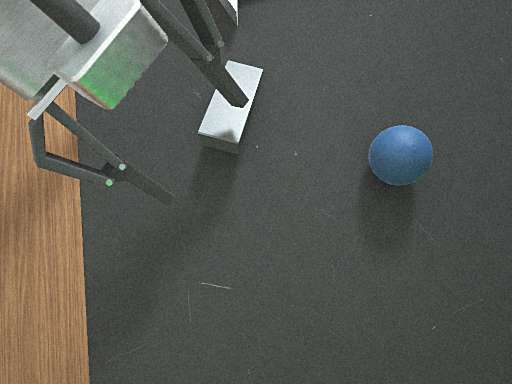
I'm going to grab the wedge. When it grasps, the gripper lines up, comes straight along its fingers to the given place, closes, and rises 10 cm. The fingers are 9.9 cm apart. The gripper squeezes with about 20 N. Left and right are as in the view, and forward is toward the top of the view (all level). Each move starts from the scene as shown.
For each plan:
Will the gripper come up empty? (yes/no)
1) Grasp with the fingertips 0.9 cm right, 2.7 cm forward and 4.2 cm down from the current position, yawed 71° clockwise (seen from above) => no
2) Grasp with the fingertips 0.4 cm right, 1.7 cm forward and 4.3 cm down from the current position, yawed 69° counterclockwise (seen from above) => yes
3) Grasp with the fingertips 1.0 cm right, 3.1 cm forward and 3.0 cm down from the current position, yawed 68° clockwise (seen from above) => no
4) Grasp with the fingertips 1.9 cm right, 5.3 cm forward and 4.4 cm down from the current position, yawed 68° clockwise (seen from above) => no
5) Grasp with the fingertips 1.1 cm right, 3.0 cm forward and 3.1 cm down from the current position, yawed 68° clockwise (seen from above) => no
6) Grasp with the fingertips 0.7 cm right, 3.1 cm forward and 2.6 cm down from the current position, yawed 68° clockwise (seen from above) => no
